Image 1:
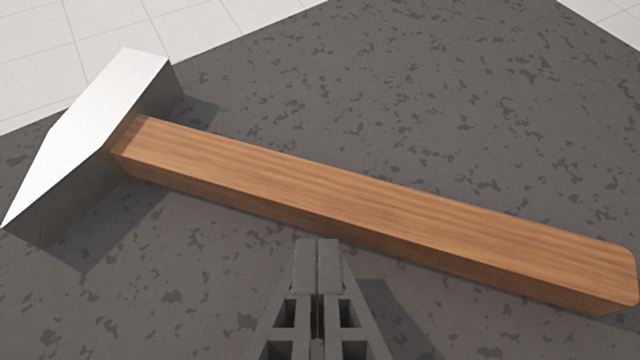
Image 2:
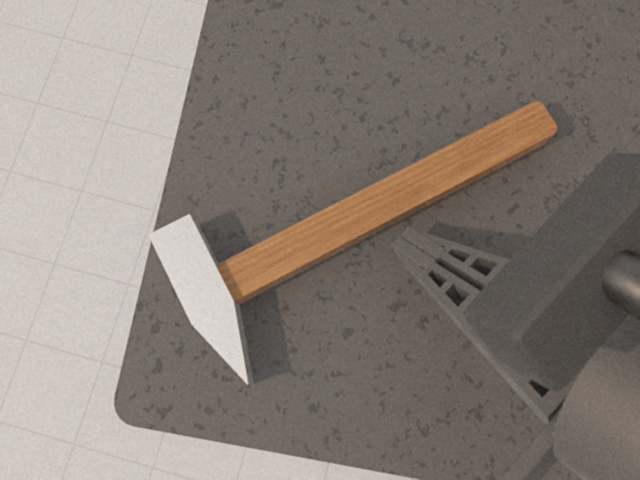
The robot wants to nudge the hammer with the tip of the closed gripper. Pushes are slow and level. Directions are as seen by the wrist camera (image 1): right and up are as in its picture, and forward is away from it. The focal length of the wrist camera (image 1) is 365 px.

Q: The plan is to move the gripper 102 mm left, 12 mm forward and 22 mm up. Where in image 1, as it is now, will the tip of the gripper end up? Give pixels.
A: [29, 190]

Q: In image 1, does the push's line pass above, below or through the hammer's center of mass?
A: Below it

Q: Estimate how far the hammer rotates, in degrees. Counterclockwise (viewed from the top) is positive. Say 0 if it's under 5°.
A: -23

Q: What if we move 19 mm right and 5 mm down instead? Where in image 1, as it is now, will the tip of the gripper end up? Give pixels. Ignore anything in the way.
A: [375, 274]

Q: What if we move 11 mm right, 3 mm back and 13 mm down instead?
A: [353, 303]

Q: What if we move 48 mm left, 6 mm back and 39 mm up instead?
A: [159, 134]

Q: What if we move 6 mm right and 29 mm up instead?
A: [336, 169]
